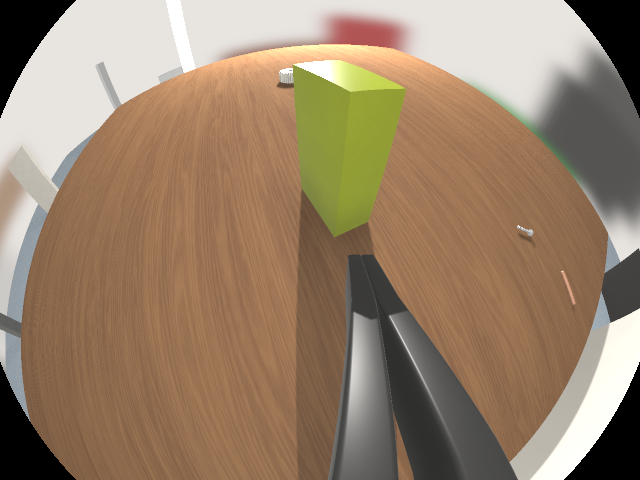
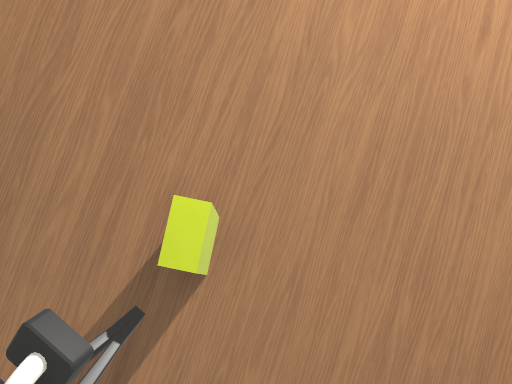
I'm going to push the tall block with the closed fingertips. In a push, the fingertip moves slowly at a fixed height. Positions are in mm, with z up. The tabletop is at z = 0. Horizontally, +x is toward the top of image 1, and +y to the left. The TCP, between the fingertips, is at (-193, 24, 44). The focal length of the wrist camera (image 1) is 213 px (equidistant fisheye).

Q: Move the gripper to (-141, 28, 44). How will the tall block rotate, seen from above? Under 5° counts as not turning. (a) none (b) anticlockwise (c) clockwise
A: a
